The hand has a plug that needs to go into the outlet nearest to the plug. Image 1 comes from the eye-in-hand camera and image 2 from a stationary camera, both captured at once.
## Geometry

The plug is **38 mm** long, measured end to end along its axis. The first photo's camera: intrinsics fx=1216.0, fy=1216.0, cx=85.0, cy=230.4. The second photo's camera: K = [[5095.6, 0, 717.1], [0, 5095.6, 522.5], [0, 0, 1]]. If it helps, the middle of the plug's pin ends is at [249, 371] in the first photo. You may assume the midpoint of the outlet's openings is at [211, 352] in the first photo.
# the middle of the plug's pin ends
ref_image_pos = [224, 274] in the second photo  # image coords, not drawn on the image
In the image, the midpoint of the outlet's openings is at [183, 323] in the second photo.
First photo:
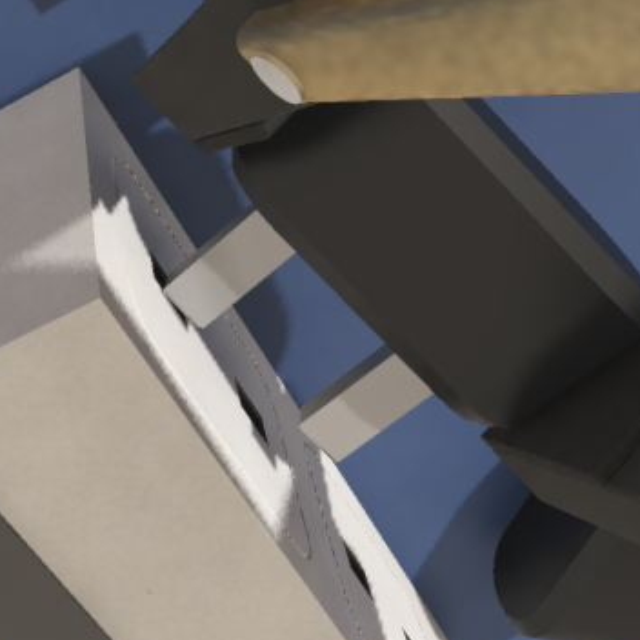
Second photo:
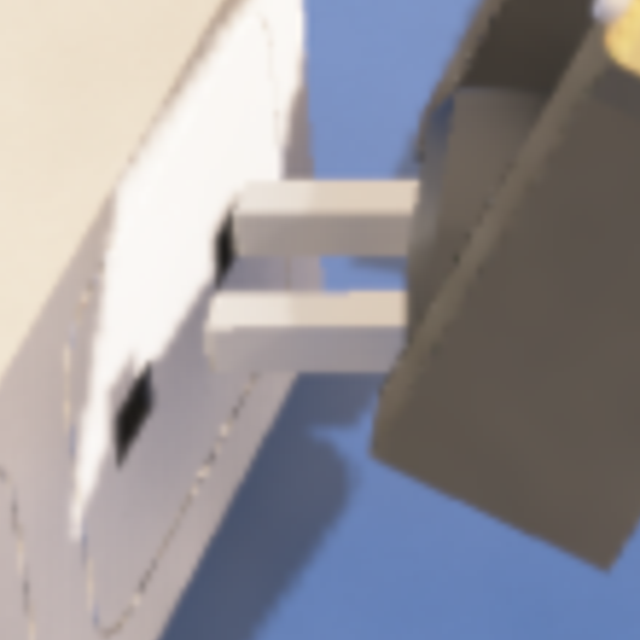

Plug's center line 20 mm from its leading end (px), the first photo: [386, 263]
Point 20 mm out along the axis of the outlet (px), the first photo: [366, 279]
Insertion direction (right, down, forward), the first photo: [-0.86, 0.44, 0.24]
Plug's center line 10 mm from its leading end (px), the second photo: [348, 273]
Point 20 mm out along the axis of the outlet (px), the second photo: [414, 372]
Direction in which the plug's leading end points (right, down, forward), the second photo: [-1.00, 0.01, 0.01]
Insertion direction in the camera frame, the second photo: [-0.96, -0.21, 0.21]
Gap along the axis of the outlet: 4.0 mm
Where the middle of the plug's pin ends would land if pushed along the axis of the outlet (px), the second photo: [177, 265]
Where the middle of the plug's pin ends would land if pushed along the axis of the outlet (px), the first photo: [218, 386]

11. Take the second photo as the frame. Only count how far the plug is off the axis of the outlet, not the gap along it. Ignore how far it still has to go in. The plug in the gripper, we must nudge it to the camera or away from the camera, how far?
Away from the camera, 4.4 mm.

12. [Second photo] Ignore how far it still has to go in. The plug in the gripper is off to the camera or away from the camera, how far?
To the camera, 4.4 mm.

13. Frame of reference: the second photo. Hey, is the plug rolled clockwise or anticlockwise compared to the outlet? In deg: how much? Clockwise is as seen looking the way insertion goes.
18° clockwise

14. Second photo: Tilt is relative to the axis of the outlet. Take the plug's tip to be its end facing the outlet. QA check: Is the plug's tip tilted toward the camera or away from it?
The tip is tilted 11° toward the camera.

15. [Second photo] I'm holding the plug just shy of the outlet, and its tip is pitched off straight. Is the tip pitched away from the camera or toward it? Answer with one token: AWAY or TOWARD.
TOWARD

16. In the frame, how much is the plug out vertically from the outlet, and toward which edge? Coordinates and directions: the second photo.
4.5 mm, toward the top edge

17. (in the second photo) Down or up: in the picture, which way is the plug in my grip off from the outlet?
up

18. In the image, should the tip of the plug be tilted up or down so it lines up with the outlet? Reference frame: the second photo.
up
